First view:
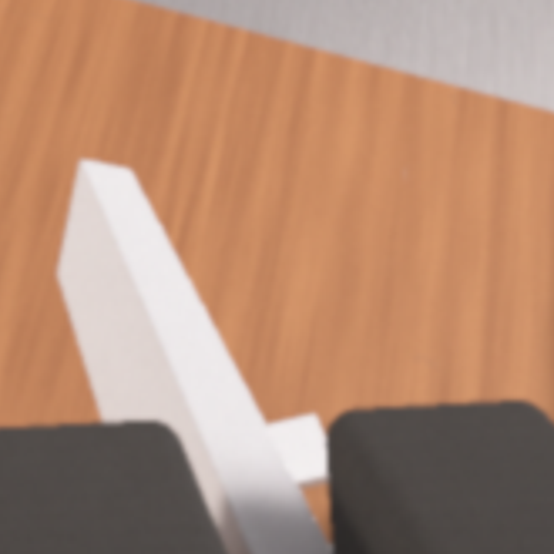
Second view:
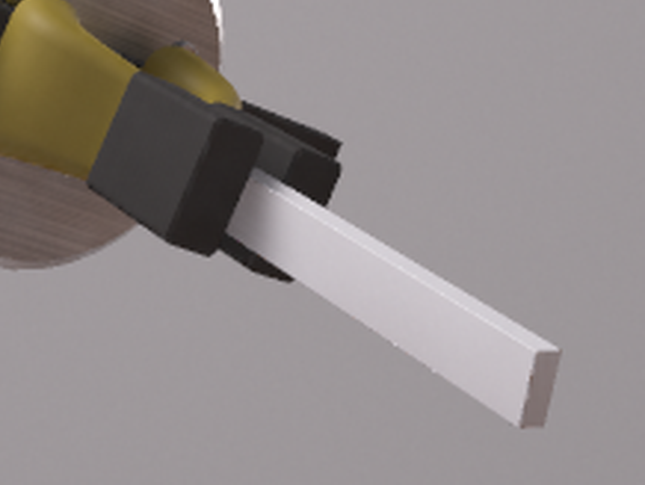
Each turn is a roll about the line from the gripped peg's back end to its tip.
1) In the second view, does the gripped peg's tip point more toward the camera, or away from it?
Toward
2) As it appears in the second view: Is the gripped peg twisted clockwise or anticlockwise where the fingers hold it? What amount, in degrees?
Anticlockwise, 15 deg
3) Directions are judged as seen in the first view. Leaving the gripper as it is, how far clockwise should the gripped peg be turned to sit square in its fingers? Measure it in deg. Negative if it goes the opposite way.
-15
